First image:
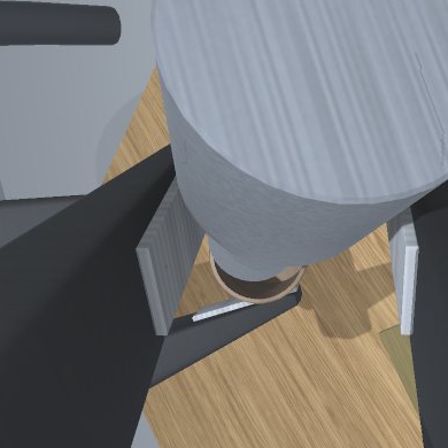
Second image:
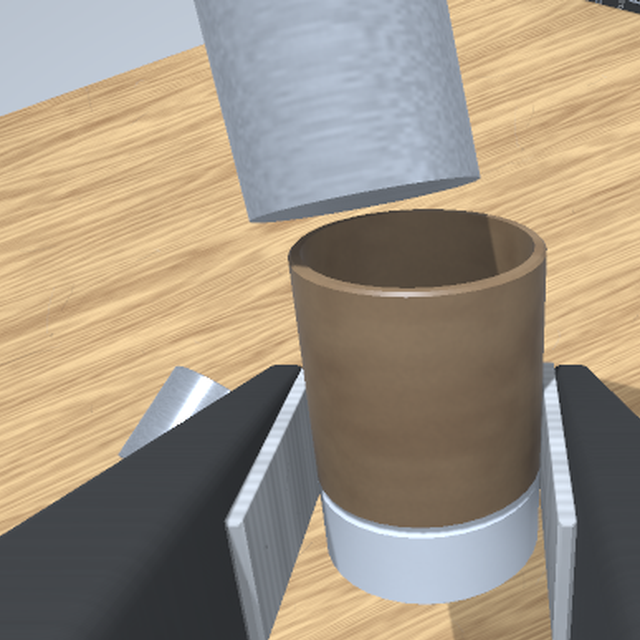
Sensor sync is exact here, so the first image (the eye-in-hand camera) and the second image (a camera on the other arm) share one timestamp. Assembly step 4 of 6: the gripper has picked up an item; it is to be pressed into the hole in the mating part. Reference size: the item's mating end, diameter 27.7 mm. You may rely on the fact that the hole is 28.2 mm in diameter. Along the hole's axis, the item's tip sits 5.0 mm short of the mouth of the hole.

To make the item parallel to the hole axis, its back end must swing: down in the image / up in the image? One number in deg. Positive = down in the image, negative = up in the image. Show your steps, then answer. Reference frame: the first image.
Tip at [254, 235]
50 mm back along its center line: [273, 191]
If it were straight, that would be at [215, 254]
The difference has a component of 62.0 px up in the image
At about 4.69 px/mm, that's 62.0 / 4.69 = 13.2 mm
Its back end leans asin(13.2 / 50) = 15° that way, so its tip points down in the image
So: 15
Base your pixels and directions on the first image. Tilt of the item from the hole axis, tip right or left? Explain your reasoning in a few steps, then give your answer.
Tip at [254, 235]
50 mm back along its center line: [273, 191]
If it were straight, that would be at [215, 254]
The difference has a component of 54.2 px right
At about 4.66 px/mm, that's 54.2 / 4.66 = 11.6 mm
Its back end leans asin(11.6 / 50) = 13° that way, so its tip points left
So: Left
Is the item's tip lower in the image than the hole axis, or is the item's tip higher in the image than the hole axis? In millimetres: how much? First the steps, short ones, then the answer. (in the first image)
Tip at [254, 235], hole at [258, 253]
Gap along the axis ≈ 5.0 mm
Pushed straight in, it lands at [257, 233]
Its miss has a component of 19.9 px up in the image
Scale that way ≈ 3.22 px/mm
Offset = 19.9 / 3.22 = 6.2 mm
So: 6.2 mm higher
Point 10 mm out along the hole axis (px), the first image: [253, 257]
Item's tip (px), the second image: [367, 200]
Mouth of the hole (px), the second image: [418, 244]
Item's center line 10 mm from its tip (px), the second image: [347, 113]
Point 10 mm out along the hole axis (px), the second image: [414, 160]
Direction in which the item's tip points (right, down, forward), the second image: [0.19, 0.96, 0.20]
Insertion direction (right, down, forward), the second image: [0.00, 0.87, 0.49]
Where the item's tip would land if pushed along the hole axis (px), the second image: [370, 241]
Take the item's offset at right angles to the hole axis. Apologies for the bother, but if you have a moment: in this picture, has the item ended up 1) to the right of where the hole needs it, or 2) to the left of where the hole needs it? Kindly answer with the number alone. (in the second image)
2
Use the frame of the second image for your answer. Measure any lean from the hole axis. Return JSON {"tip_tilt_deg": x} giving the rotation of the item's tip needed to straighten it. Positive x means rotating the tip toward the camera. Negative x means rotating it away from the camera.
{"tip_tilt_deg": -19}
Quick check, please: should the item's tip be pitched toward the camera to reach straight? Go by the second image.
No
